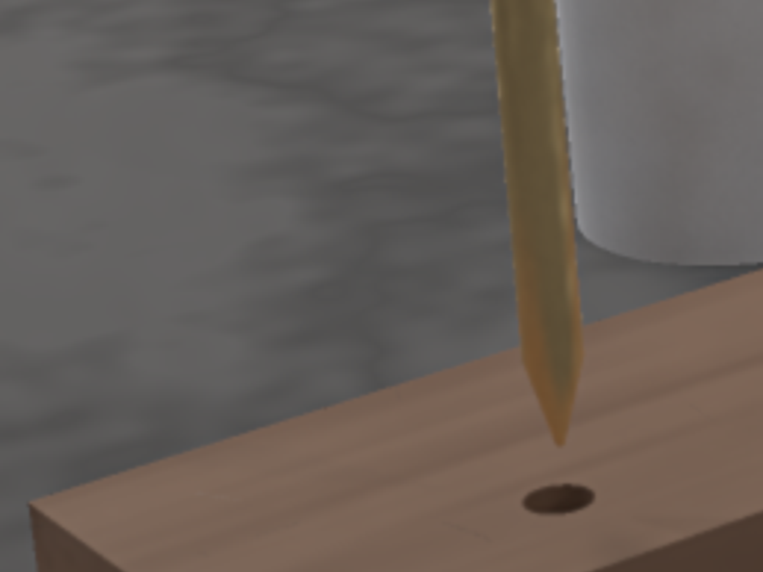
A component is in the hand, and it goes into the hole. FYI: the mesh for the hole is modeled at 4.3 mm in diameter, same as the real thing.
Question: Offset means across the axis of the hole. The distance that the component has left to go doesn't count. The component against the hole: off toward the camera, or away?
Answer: toward the camera
